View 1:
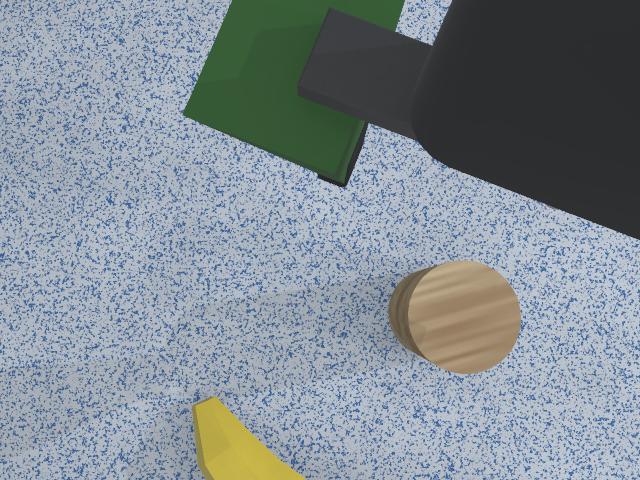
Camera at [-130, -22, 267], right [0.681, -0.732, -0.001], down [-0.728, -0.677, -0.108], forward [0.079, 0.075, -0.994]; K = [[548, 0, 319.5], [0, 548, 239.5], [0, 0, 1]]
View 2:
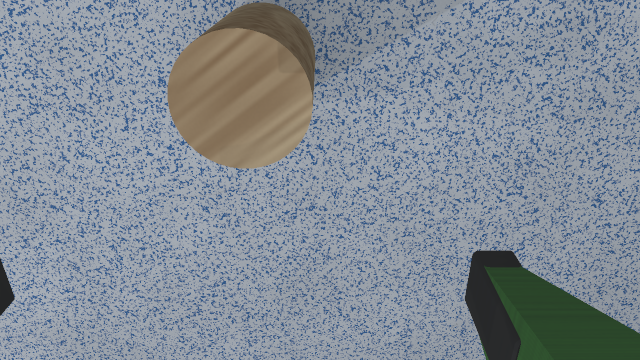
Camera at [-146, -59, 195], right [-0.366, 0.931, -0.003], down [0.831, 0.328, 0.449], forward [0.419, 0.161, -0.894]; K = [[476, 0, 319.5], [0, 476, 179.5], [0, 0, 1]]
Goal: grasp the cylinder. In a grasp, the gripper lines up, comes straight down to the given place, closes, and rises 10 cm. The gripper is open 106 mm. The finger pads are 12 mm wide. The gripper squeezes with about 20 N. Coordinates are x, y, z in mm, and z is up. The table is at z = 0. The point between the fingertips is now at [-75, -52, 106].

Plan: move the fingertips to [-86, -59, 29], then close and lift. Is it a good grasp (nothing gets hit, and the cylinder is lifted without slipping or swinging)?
Yes

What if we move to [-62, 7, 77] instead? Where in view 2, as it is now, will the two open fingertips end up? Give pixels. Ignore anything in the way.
[249, 302] and [585, 303]
